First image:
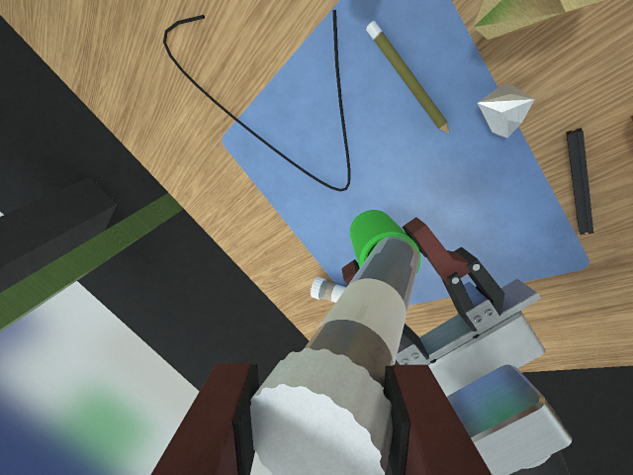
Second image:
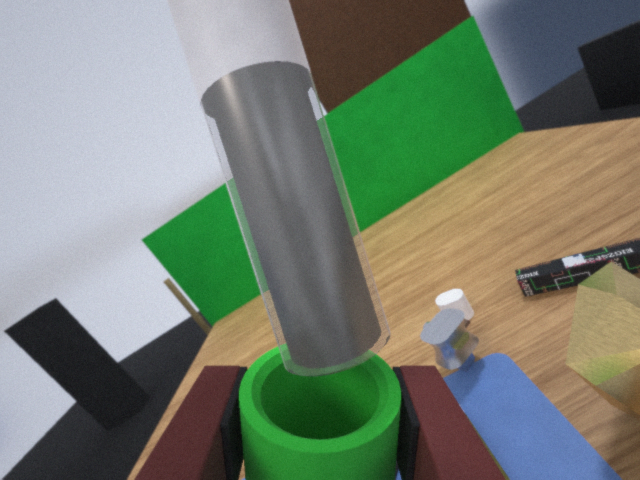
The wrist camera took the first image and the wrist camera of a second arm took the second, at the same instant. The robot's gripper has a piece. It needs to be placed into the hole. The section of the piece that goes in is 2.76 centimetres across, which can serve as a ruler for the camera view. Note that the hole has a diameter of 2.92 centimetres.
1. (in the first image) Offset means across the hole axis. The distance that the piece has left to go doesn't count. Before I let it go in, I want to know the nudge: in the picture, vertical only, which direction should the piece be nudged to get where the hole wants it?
Down
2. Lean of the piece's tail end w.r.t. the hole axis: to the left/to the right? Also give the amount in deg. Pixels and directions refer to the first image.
left, 21°
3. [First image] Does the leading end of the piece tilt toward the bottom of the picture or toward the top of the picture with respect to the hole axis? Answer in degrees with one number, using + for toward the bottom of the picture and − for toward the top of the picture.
-1
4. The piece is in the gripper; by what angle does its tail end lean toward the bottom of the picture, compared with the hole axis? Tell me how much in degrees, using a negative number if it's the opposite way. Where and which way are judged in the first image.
1
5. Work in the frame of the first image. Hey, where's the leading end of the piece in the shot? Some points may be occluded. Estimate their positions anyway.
(395, 257)
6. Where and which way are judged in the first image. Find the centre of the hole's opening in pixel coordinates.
(389, 261)
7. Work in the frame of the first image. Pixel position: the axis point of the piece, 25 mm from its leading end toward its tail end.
(388, 272)
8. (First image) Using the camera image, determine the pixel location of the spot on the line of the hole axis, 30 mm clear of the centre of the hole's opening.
(401, 281)
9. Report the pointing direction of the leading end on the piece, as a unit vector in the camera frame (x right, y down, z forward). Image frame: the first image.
[0.38, -0.28, 0.88]
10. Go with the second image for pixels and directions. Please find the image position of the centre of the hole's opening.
(320, 381)
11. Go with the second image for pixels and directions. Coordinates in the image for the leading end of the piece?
(337, 349)
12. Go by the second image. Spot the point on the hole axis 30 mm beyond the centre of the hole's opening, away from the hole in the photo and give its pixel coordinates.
(320, 266)
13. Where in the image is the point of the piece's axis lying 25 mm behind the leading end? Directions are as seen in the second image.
(308, 254)
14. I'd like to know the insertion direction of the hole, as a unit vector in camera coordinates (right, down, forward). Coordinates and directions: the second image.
[0.00, 0.97, 0.25]
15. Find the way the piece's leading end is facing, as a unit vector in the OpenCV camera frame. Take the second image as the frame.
[0.30, 0.95, 0.03]
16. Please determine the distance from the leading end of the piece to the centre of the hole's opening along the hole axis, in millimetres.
6.8 mm
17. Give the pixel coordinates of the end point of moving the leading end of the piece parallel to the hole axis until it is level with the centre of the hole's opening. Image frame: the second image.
(337, 372)
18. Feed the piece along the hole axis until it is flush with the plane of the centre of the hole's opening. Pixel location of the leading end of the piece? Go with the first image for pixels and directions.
(393, 253)
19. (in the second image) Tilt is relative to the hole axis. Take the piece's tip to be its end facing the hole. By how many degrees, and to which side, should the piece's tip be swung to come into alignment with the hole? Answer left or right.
18 degrees, left
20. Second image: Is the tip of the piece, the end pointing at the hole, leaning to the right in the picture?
Yes
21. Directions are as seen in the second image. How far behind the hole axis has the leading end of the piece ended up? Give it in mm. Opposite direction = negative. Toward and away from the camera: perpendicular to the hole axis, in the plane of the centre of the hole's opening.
3.5
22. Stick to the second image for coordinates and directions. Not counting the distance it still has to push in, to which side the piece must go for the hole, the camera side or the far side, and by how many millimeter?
To the camera side, 3.5 mm.
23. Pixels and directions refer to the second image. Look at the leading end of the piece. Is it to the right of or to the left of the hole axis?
right
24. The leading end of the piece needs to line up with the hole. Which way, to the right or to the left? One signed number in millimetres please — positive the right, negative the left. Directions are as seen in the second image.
-4.4
